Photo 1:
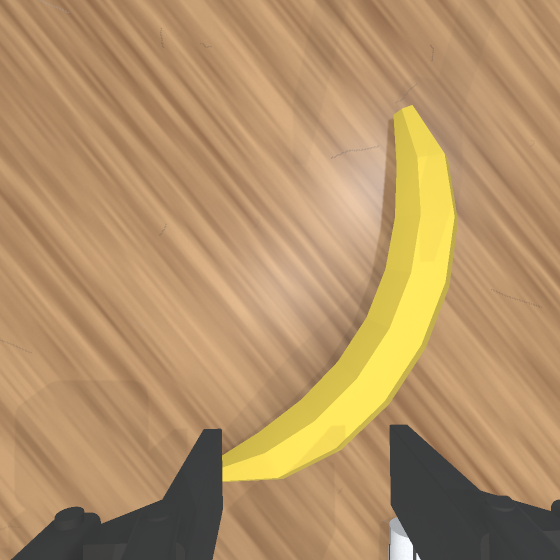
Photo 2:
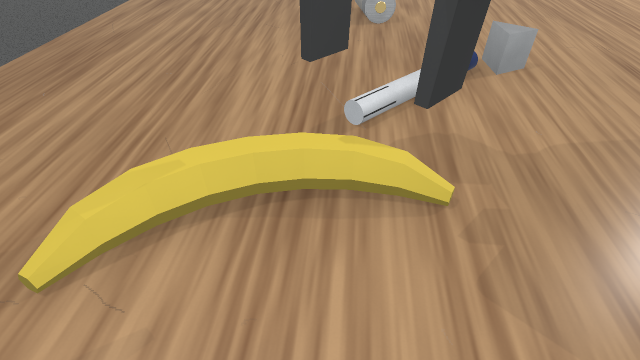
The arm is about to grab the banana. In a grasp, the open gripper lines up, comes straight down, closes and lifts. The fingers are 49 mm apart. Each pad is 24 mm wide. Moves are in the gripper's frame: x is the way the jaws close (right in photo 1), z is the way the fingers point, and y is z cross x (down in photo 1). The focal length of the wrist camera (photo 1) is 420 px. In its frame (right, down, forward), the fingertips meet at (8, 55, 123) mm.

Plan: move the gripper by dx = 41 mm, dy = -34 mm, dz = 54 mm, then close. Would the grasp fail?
No

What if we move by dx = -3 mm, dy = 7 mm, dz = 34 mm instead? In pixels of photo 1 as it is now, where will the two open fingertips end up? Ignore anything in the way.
(224, 448) and (356, 445)

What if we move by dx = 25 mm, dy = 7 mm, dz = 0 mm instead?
(308, 490) and (475, 486)
